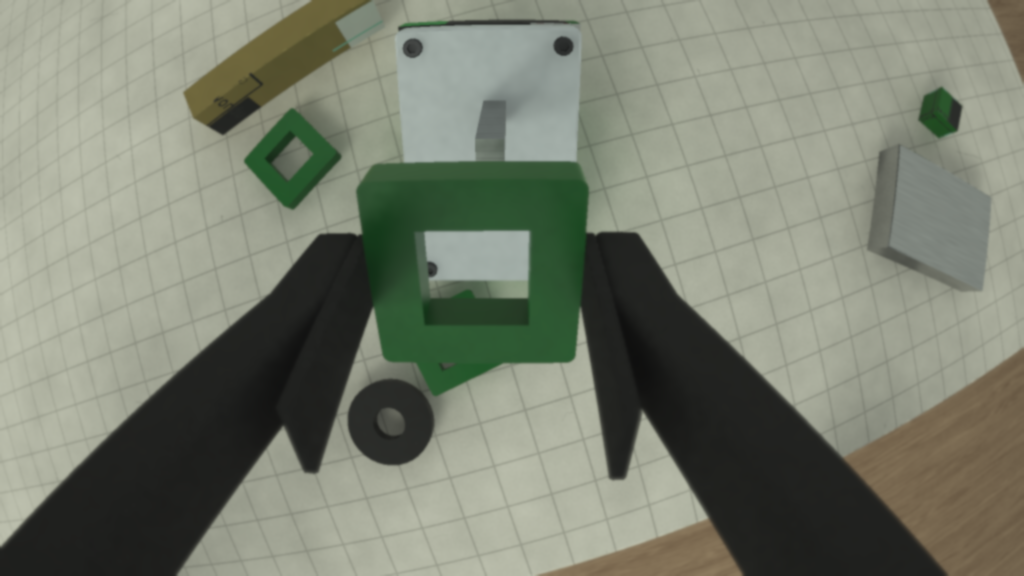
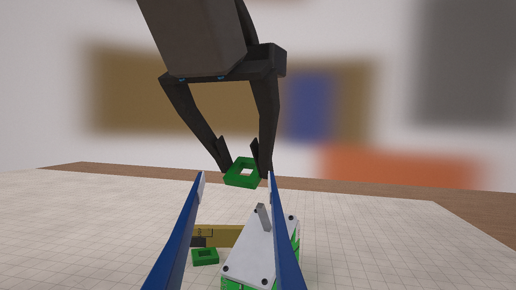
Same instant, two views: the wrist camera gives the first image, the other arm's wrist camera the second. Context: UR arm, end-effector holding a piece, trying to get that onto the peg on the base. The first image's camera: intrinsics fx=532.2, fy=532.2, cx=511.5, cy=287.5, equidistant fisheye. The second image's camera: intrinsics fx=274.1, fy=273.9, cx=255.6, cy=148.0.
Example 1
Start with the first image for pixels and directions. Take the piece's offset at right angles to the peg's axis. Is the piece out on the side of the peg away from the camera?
Yes

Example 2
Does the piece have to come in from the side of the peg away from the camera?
Yes

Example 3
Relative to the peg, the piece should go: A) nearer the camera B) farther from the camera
A
